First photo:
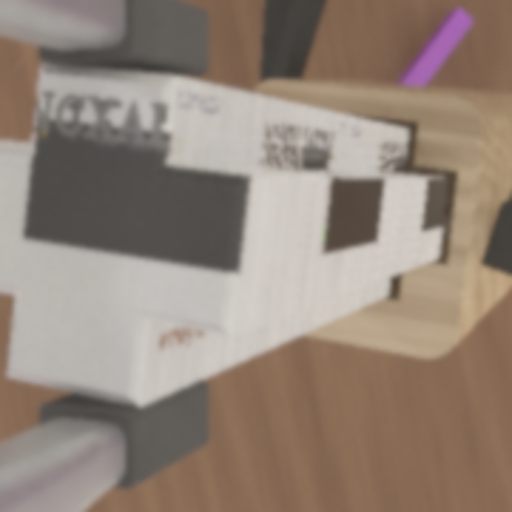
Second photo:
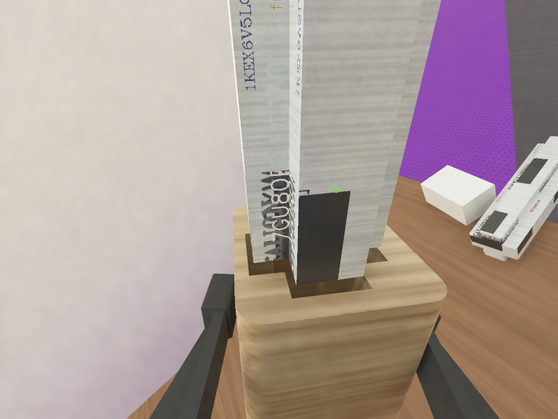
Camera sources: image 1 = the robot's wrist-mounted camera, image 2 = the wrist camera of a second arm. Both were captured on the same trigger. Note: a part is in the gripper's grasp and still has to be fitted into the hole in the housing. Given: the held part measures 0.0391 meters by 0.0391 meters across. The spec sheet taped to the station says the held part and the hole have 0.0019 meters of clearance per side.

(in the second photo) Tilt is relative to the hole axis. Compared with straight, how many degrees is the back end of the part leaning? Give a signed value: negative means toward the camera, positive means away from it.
-5°
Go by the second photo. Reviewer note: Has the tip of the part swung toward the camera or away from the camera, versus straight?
The tip has swung 5° away from the camera.
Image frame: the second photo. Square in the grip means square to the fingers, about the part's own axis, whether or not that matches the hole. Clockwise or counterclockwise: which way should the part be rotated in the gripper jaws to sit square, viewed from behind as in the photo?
Counterclockwise
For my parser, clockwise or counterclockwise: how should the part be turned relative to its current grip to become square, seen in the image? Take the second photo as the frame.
counterclockwise
